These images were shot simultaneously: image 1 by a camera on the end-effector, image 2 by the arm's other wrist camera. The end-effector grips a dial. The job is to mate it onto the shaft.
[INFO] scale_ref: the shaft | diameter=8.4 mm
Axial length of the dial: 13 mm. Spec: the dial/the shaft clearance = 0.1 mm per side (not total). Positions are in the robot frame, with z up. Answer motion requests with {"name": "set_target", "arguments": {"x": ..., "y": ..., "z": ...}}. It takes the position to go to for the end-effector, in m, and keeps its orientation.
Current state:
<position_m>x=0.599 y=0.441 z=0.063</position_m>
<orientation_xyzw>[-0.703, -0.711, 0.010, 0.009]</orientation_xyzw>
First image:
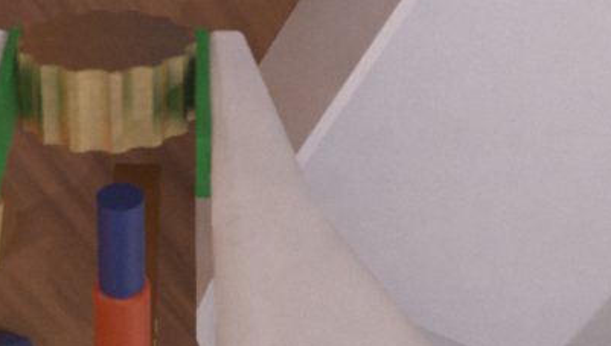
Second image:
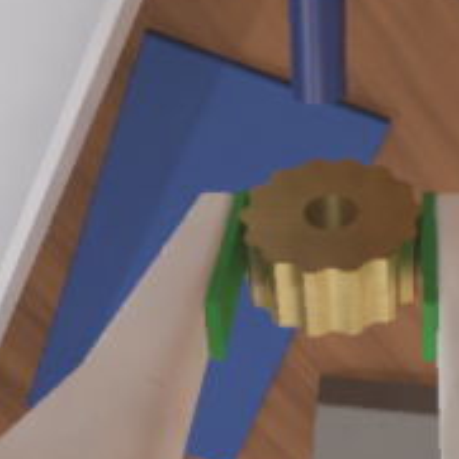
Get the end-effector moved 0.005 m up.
{"name": "set_target", "arguments": {"x": 0.599, "y": 0.441, "z": 0.068}}
